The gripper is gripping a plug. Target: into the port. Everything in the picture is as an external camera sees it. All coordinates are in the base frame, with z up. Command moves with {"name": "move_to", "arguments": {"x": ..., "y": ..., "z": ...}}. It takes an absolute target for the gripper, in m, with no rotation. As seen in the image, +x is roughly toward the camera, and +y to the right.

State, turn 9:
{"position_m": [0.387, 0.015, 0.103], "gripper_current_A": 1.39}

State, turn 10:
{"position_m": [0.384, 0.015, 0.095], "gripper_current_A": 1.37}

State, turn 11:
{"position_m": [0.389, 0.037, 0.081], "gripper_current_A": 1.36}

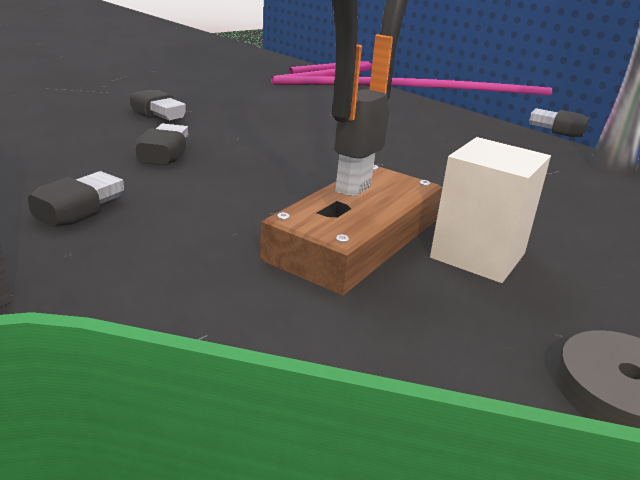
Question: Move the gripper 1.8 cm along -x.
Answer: {"name": "move_to", "arguments": {"x": 0.371, "y": 0.037, "z": 0.081}}
